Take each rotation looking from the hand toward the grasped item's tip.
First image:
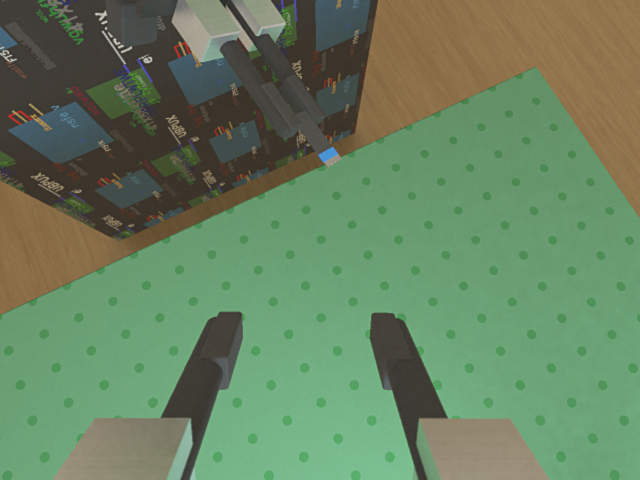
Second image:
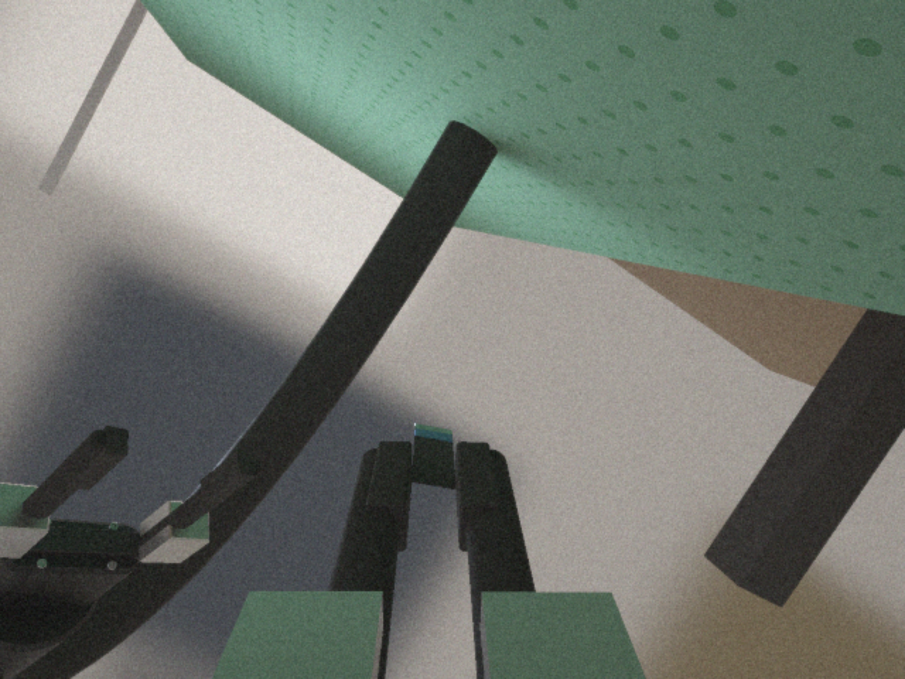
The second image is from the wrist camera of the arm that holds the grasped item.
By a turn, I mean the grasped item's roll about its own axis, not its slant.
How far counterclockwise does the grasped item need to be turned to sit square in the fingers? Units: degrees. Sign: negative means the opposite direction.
+10.6
